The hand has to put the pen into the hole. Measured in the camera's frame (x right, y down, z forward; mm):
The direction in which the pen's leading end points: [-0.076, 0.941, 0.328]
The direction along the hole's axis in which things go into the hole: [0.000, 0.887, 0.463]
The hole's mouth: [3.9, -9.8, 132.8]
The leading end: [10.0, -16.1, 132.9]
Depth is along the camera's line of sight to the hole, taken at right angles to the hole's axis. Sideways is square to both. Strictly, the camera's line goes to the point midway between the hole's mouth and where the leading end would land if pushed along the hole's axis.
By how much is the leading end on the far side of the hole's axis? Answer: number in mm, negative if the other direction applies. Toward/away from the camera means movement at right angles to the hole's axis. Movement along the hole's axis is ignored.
3.4
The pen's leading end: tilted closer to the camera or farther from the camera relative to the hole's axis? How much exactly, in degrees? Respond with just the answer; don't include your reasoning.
9° closer
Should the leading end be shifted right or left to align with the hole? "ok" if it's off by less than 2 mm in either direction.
left
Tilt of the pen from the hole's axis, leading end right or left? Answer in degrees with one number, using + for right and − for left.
-4
